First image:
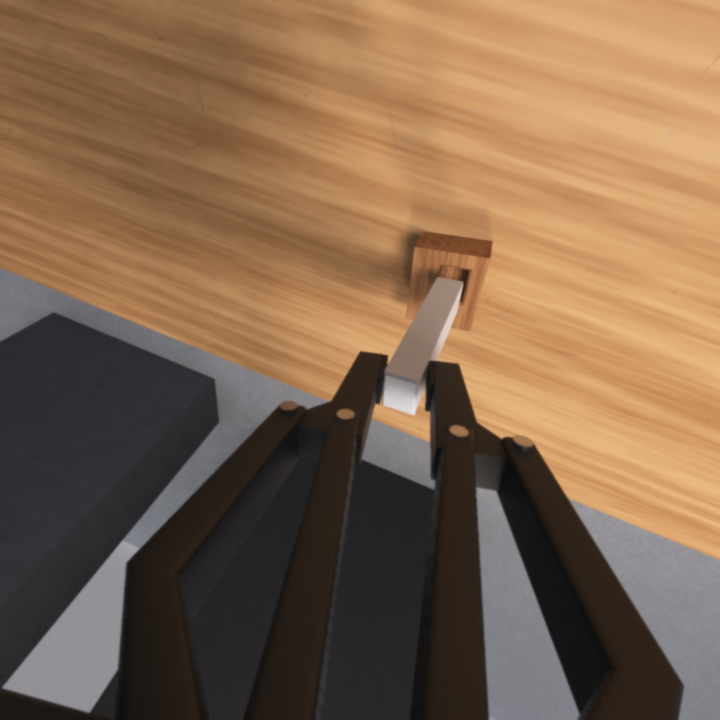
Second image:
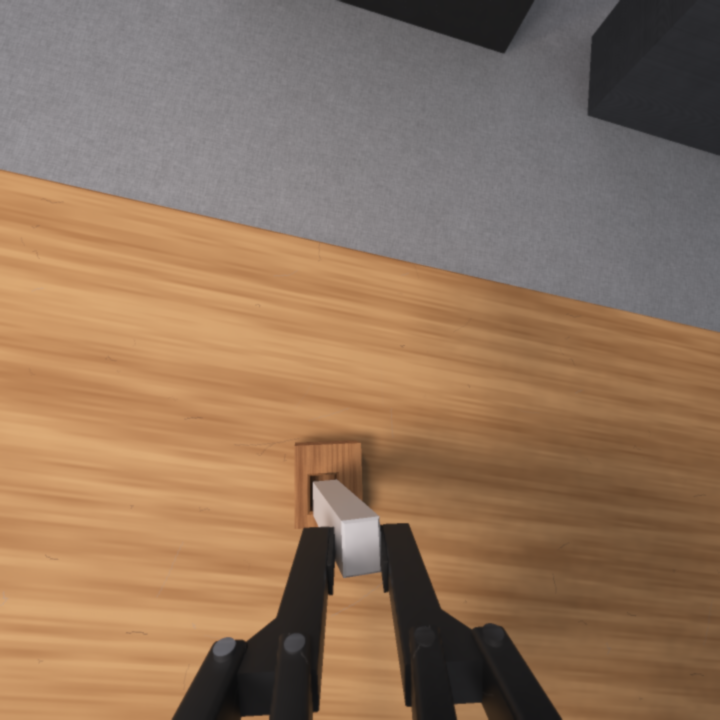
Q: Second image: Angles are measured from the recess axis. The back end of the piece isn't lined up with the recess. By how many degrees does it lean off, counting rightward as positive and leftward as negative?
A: +5°
